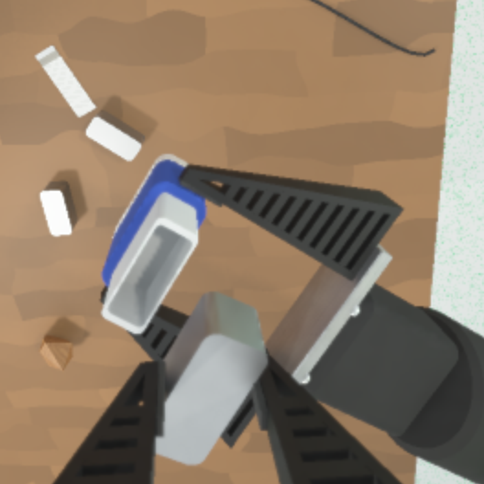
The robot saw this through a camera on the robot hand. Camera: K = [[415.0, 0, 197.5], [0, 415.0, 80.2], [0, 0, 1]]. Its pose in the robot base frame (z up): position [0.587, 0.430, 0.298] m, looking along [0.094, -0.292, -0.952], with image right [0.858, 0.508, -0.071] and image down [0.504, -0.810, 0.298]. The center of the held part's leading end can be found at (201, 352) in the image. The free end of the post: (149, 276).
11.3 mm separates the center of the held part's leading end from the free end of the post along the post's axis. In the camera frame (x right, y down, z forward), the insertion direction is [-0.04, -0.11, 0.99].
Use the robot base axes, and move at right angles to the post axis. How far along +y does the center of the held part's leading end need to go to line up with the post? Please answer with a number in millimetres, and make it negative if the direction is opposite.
6.6
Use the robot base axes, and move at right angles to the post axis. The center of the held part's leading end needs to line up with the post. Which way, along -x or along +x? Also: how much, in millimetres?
-x, 22.7 mm
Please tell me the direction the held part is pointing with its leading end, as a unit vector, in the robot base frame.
[-0.05, -0.11, -0.99]
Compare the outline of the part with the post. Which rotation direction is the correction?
Clockwise
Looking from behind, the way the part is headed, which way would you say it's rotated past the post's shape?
Counterclockwise.
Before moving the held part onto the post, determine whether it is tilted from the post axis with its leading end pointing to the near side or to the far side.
near side
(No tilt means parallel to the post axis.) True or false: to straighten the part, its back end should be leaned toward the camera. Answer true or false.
true
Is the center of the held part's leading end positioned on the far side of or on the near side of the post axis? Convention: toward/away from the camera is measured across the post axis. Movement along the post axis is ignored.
far side
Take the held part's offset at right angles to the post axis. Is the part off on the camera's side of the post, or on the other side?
the other side
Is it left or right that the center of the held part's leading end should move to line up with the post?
left
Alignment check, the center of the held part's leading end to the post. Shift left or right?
left
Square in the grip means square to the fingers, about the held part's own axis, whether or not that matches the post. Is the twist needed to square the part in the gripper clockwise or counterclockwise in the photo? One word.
counterclockwise
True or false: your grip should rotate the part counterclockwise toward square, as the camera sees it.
True
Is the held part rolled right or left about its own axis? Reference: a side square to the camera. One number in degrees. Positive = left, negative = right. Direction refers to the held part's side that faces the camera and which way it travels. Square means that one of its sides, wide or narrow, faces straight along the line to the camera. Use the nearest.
-29
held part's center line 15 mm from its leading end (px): (203, 401)
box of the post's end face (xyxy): [99, 215, 201, 336]
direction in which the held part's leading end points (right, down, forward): [-0.03, -0.23, 0.97]
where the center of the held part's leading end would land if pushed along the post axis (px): (200, 325)
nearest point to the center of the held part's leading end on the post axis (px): (147, 299)
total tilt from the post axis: 7°
